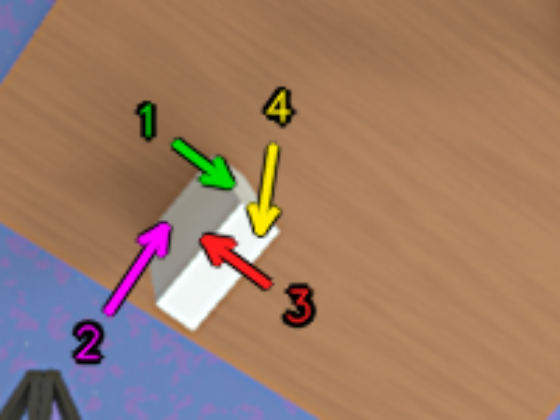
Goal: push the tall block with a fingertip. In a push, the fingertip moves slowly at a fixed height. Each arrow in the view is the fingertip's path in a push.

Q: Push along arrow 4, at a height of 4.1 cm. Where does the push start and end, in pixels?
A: From (273, 147) to (260, 231)

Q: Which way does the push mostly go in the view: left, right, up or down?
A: down

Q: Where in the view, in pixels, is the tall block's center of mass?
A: (204, 235)

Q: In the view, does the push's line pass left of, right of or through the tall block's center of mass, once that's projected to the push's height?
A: Right of it

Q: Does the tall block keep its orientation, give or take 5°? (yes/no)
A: no
